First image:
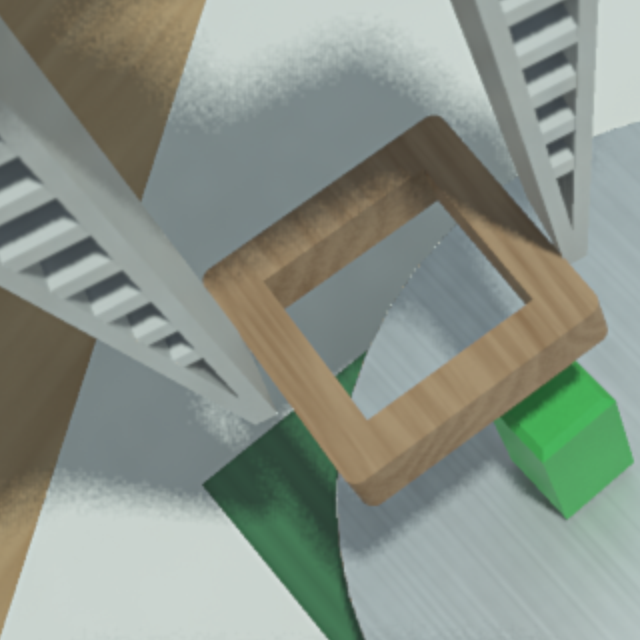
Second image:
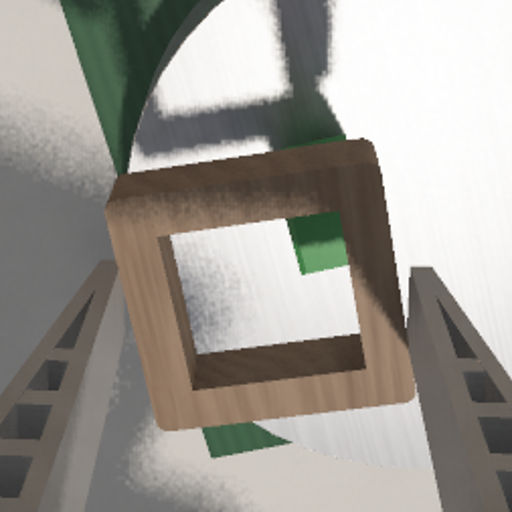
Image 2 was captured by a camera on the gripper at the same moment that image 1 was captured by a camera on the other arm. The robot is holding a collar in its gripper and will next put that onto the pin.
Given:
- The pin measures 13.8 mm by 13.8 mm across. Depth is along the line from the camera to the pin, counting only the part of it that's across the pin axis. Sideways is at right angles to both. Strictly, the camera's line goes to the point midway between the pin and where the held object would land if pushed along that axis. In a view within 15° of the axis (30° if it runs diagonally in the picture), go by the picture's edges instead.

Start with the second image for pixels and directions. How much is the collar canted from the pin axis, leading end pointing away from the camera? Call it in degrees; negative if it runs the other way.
1
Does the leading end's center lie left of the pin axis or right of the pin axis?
Left
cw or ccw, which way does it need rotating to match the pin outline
ccw
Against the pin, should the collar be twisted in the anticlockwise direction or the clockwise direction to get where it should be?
anticlockwise
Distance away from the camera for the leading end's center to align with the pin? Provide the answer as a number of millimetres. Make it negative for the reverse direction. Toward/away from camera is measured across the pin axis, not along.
9
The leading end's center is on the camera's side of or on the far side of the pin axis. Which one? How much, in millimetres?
9 mm to the camera's side
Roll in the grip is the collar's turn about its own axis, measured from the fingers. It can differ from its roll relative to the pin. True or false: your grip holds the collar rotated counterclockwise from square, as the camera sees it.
True
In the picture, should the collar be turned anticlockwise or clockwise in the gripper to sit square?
clockwise
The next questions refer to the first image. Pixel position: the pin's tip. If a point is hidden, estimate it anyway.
[547, 396]
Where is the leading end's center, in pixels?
[412, 319]
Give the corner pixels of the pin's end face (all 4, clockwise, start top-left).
[492, 395], [552, 345], [603, 397], [542, 448]
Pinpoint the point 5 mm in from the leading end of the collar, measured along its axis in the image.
[402, 302]
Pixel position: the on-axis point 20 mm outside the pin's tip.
[524, 336]
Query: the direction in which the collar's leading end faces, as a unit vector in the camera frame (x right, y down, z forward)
[0.14, 0.42, 0.90]
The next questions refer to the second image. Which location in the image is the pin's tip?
[330, 238]
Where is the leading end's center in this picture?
[263, 271]
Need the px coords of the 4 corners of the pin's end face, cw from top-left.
[291, 217], [354, 203], [368, 258], [306, 272]
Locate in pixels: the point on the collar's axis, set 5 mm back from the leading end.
[263, 290]
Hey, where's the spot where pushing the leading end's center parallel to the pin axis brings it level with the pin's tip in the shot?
[262, 196]
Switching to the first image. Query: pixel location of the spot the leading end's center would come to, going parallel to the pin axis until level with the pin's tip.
[448, 388]
